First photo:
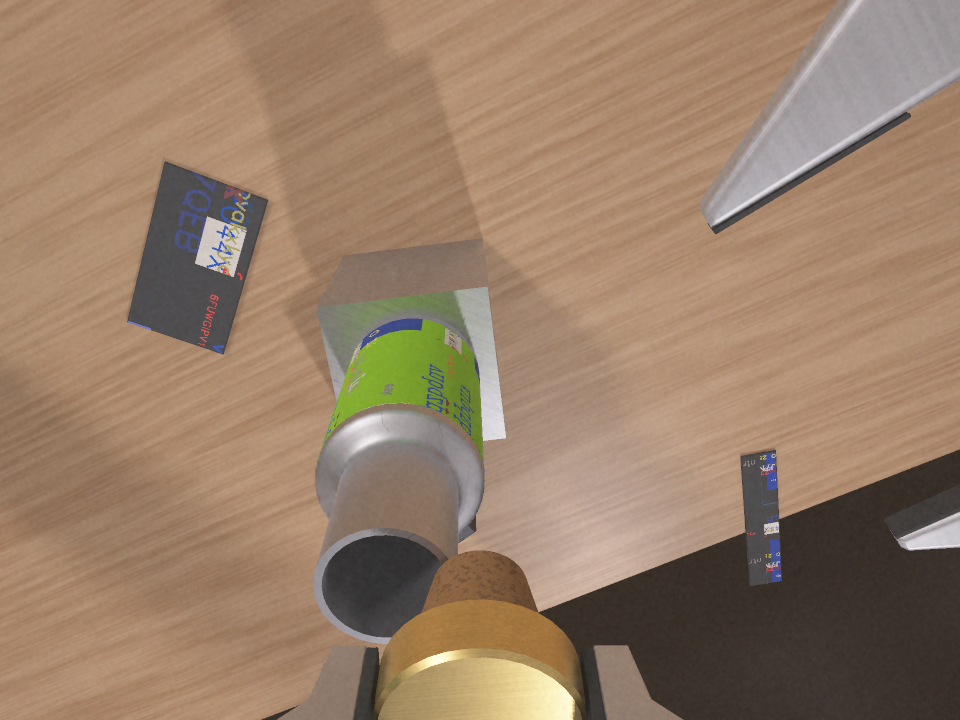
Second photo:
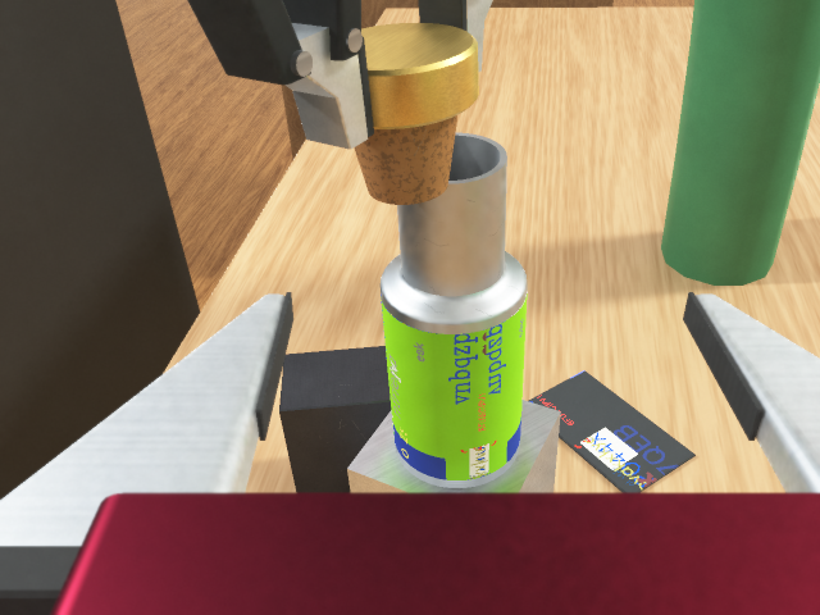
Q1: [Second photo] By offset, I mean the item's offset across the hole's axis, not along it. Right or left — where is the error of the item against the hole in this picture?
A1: Left
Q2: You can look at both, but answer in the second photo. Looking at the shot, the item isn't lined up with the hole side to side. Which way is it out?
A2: Left
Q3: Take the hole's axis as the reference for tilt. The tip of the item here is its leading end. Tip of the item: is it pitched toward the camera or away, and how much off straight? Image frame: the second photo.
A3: Toward, 2.4°
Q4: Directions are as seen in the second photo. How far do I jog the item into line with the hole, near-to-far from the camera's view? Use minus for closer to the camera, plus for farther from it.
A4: +16.6 mm
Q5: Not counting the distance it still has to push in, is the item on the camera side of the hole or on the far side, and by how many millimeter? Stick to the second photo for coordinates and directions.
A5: On the camera side, 16.6 mm.
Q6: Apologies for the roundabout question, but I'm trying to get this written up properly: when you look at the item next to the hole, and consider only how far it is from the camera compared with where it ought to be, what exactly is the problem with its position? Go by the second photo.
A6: It's too close to the camera
